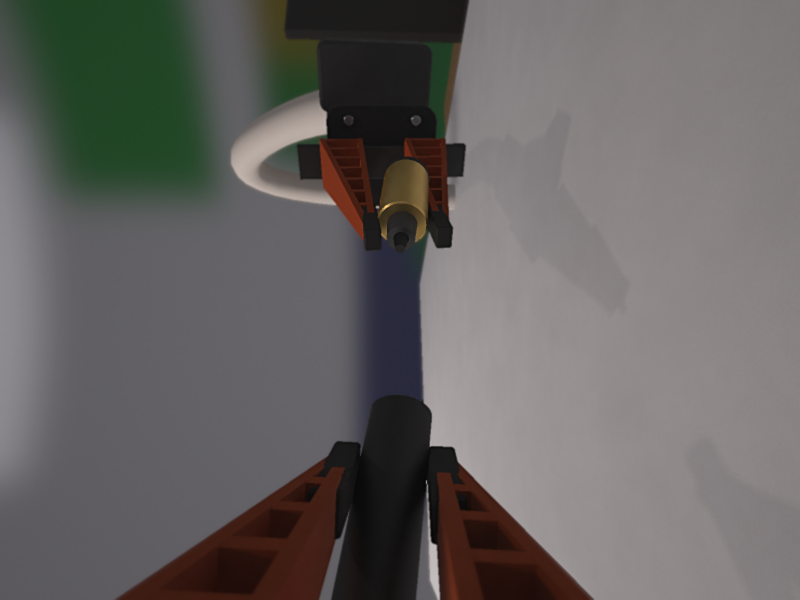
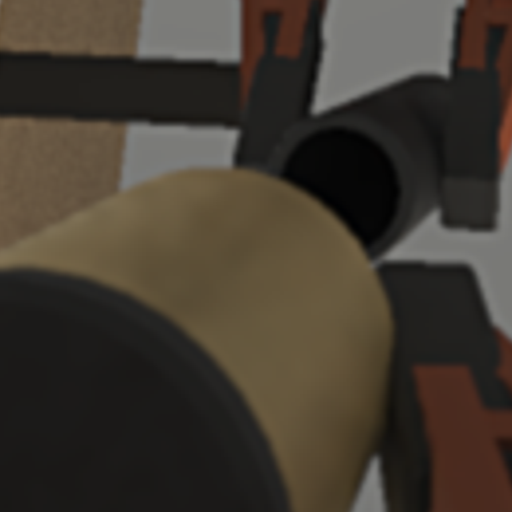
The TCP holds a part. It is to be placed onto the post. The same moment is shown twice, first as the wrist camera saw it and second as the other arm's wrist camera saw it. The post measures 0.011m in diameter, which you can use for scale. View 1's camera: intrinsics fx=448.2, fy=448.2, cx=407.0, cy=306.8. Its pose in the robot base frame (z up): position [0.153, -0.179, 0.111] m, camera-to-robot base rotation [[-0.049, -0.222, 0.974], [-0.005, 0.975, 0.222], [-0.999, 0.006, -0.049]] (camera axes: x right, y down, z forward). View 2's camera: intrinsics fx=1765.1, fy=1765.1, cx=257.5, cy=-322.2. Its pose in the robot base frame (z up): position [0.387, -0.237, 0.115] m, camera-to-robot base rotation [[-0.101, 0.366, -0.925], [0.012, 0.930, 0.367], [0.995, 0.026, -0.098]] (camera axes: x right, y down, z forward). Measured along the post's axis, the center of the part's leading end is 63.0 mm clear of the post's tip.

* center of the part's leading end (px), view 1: (401, 412)
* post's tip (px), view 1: (400, 248)
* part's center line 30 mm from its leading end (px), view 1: (381, 548)
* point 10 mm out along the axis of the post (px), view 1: (398, 267)
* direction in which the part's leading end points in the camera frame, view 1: [0.11, -0.67, 0.73]
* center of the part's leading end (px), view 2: (339, 189)
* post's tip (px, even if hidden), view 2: (266, 298)
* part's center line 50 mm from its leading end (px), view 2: (422, 136)
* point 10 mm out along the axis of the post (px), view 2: (292, 270)
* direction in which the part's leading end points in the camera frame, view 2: [-0.25, -0.15, -0.96]
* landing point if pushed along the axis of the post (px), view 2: (201, 320)
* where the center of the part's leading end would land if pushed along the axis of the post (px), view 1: (411, 253)

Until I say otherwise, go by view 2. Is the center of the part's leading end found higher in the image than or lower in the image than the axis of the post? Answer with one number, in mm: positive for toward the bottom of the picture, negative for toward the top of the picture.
1.4

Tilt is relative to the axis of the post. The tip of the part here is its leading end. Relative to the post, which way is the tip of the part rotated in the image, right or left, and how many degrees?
Left, 4.1 degrees

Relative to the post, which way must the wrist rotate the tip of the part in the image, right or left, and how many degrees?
Right, 4.1 degrees

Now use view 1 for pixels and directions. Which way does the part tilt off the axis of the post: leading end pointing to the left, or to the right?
right

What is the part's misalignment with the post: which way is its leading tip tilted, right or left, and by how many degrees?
Right, 4.1 degrees

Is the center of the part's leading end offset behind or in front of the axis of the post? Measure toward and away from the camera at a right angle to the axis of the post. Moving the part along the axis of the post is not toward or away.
behind

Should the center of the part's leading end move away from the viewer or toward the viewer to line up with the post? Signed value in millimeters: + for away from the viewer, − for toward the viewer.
-1.4
